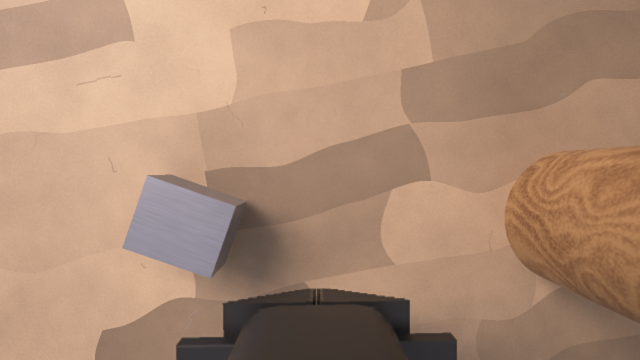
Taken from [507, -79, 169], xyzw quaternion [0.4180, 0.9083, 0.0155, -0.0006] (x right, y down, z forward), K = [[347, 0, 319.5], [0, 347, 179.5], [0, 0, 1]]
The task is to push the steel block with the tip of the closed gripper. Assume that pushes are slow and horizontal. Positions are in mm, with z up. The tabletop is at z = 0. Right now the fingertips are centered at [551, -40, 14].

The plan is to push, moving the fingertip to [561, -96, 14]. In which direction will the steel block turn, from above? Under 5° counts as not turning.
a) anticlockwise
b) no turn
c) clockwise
b

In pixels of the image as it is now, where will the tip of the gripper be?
[207, 236]

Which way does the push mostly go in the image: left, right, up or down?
left

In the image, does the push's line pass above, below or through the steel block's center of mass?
Through it
